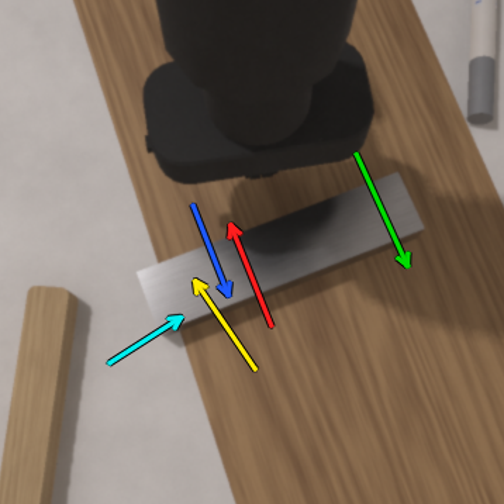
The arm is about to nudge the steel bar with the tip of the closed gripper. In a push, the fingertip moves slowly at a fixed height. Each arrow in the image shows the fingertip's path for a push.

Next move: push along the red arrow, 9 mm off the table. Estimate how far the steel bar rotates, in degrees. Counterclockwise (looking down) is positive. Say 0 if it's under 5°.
-35

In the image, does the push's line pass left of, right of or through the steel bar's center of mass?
Left of it

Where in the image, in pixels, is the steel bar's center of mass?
(281, 254)

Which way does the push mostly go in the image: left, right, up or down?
up
